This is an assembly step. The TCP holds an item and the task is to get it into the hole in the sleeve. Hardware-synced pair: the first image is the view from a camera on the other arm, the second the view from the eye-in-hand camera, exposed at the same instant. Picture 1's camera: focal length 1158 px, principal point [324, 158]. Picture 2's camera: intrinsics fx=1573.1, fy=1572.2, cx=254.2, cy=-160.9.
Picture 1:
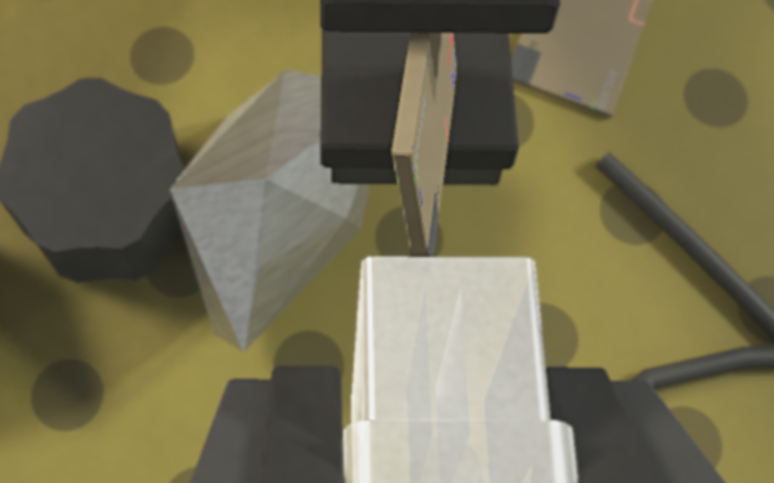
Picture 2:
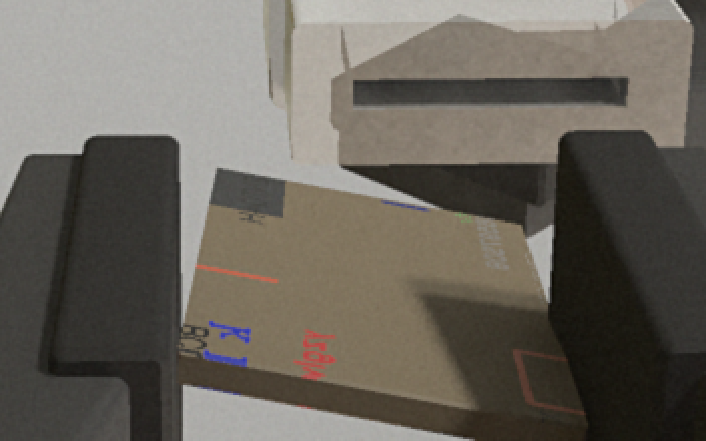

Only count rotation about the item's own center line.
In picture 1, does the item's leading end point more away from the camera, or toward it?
toward

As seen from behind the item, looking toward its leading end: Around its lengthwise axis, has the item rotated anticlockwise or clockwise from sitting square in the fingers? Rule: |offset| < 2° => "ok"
clockwise
